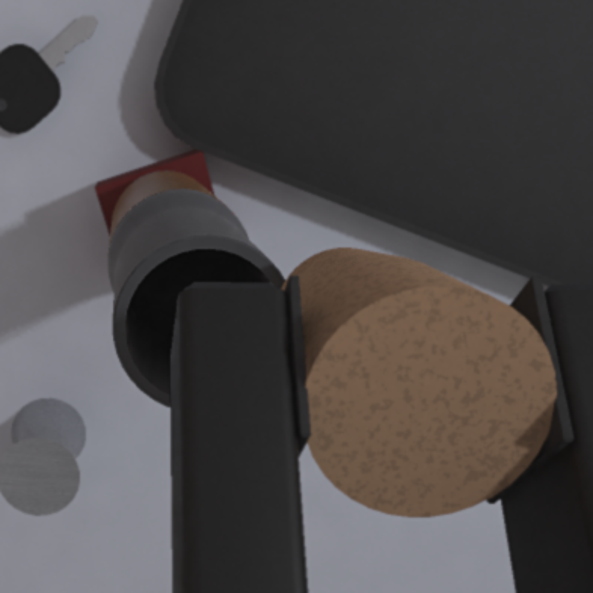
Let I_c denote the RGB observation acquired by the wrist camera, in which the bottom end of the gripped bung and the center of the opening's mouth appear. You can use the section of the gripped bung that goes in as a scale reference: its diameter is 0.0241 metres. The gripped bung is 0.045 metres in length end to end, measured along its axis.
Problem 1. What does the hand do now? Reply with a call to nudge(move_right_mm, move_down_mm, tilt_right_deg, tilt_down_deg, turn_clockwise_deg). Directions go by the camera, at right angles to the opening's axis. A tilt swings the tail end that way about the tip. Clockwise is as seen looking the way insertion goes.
nudge(-19.8, 4.0, 1, -1, 0)
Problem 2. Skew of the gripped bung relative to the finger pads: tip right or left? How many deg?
Right, 1°
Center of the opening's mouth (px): (203, 327)
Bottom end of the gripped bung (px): (339, 310)
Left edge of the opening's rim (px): (125, 325)
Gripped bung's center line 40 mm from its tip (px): (413, 390)
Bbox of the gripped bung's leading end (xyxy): [276, 247, 404, 370]
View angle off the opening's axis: 13°
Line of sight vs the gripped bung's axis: 17°
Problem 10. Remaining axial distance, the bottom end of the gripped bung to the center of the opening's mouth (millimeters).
Hard to tell when looking along the axis: roughly 2 to 18 mm. A side view would settle it.
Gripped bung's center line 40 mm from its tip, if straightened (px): (421, 382)
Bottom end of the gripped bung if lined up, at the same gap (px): (206, 333)
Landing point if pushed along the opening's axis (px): (332, 304)
